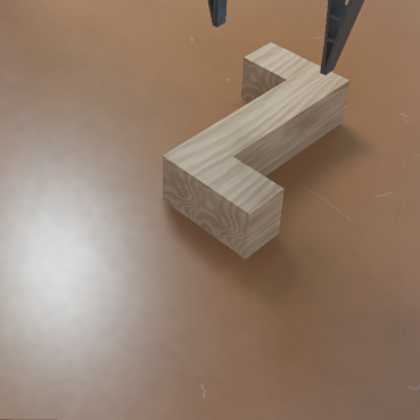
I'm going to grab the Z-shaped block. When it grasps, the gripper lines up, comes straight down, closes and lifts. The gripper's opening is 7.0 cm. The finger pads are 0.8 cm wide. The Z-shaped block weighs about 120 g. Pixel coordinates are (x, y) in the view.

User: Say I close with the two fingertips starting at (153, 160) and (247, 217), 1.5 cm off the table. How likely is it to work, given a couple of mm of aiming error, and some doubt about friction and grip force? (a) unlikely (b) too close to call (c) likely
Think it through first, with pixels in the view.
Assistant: Way in: a finger hits the Z-shaped block at (254, 189).
Answer: a
